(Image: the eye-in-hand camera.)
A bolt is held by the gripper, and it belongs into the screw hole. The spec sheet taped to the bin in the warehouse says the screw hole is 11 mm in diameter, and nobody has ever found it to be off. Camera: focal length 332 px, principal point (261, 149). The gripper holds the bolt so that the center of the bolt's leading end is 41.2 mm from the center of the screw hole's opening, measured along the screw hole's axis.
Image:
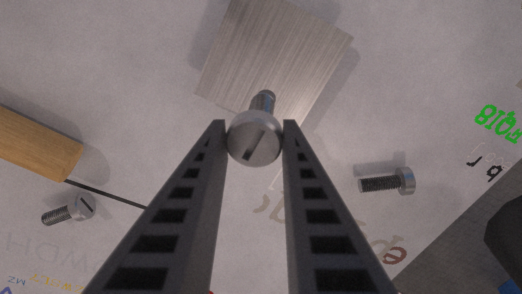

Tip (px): (262, 103)
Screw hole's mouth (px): (265, 99)
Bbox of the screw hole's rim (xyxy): [255, 89, 275, 108]
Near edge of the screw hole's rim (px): (265, 89)
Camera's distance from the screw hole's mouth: 18.2 cm
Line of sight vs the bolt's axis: 24°
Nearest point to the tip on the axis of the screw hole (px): (268, 135)
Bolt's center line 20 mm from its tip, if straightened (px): (264, 125)
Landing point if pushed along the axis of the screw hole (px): (261, 72)
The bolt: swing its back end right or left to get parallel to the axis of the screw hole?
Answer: Right
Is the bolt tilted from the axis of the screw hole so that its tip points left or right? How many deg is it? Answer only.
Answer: 7° right
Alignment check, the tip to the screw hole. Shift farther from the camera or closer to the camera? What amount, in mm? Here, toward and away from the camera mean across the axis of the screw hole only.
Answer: 15.1 mm farther
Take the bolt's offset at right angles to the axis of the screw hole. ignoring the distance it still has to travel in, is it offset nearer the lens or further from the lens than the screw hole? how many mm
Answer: nearer the lens, 15.1 mm
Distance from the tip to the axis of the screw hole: 15.2 mm
